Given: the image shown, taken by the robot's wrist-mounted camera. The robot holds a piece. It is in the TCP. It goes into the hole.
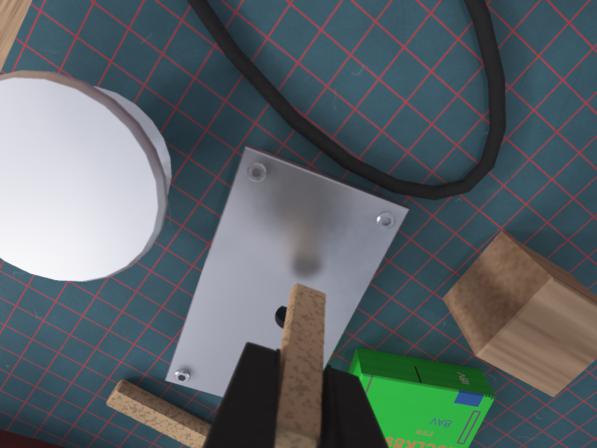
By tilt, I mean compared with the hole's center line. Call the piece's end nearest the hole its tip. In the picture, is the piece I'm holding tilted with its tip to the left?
No
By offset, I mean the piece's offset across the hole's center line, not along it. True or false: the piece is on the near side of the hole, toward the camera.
True
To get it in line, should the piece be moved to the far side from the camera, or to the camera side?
To the far side from the camera, 15 mm.
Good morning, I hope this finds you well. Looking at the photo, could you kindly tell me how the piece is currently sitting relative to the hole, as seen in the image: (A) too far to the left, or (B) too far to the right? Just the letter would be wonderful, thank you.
B
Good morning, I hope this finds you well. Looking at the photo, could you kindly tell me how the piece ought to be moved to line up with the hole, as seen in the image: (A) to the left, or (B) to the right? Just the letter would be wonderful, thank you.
A
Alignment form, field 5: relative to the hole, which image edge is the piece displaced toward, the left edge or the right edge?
Right edge
